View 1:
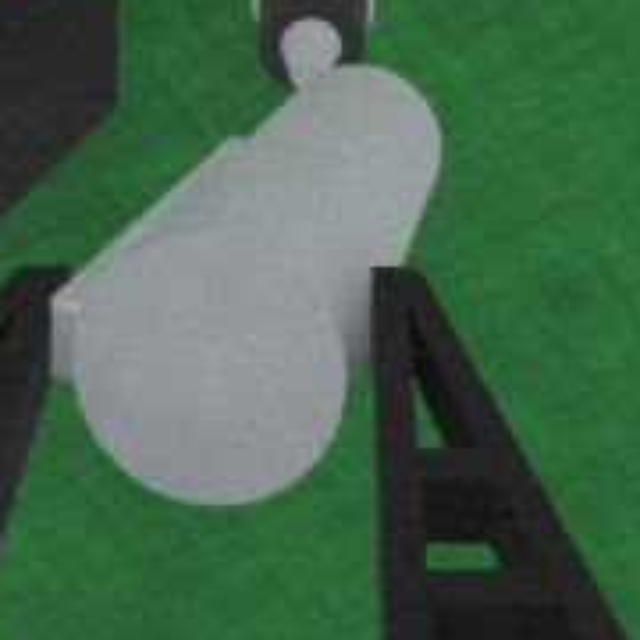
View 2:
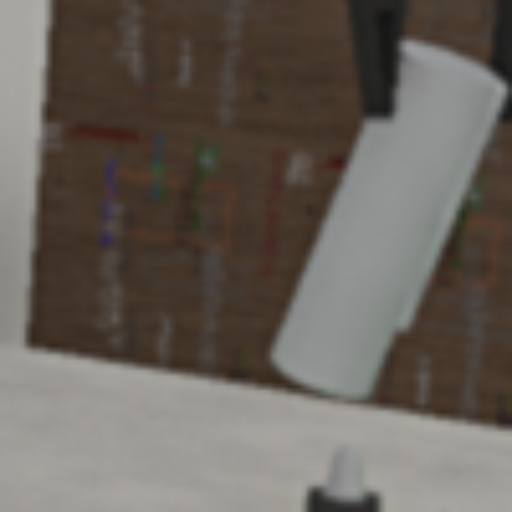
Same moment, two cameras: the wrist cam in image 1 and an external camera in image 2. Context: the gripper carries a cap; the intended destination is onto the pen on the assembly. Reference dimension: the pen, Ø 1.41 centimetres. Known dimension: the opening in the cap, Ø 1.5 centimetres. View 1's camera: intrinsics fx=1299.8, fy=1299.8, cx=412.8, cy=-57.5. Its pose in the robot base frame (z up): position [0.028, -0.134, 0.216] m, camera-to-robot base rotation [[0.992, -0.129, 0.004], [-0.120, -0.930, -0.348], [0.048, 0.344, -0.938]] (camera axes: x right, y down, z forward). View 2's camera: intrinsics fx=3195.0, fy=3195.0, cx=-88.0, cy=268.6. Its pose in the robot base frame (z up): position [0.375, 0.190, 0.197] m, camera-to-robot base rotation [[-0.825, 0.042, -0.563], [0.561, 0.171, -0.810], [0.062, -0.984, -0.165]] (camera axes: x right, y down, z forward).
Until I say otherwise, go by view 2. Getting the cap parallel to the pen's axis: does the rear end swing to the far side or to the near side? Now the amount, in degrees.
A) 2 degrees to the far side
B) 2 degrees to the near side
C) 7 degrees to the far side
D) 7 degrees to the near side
C
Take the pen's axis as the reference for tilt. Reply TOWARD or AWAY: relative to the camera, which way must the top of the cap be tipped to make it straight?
AWAY
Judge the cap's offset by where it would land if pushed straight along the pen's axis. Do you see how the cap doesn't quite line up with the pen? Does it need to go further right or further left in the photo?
It needs to go further right.
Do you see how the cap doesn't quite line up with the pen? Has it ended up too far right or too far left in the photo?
It's ended up too far left.
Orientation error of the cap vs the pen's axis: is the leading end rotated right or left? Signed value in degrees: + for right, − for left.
-17
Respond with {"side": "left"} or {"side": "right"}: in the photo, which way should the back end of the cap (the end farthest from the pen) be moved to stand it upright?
{"side": "left"}
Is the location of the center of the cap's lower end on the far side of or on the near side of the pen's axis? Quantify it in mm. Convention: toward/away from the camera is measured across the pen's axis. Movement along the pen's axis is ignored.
1.4 mm to the near side
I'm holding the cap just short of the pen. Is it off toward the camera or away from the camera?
It's off toward the camera.
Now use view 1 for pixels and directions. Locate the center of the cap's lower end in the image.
[359, 145]
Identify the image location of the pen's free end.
[309, 75]
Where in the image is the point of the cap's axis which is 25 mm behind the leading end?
[311, 216]
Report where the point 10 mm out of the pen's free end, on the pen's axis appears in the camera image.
[307, 116]
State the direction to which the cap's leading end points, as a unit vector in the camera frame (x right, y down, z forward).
[0.12, -0.09, 0.99]
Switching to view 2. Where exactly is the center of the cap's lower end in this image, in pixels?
[319, 375]
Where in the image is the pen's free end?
[348, 449]
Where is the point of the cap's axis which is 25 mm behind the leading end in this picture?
[375, 240]
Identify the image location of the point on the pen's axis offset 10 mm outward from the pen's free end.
[353, 391]
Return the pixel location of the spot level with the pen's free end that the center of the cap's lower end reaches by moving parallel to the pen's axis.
[313, 447]
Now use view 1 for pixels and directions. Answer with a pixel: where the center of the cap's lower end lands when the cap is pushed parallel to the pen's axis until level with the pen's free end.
[358, 92]
